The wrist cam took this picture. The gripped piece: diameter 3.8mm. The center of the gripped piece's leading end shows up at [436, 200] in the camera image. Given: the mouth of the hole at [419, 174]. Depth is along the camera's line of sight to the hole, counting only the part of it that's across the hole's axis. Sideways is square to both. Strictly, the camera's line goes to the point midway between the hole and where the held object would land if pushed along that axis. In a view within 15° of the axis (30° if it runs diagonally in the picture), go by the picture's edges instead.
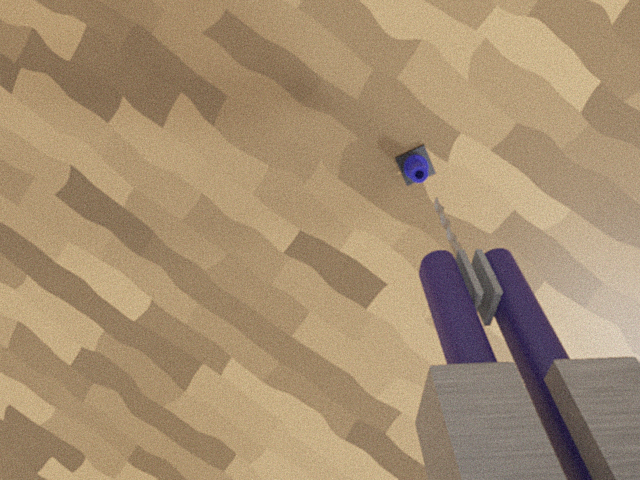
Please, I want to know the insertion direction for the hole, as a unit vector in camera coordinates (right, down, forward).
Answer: [0.08, -0.38, 0.92]

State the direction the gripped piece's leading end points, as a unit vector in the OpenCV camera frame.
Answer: [-0.06, -0.64, 0.76]

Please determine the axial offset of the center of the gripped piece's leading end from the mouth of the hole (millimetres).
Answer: 38.4 mm

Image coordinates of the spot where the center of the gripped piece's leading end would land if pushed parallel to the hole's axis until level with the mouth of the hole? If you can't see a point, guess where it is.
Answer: [425, 177]

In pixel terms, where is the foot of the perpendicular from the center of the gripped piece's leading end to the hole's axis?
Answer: [429, 197]

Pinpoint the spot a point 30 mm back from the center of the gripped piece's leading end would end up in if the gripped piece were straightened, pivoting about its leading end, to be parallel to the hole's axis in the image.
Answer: [448, 224]

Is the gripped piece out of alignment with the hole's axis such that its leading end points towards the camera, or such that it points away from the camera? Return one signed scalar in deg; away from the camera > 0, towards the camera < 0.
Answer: -19

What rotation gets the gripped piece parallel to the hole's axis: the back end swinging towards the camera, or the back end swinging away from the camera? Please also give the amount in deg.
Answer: Towards, 19°

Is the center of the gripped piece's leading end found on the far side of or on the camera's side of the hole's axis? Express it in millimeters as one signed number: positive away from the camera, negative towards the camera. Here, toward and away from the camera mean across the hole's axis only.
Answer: +2.8
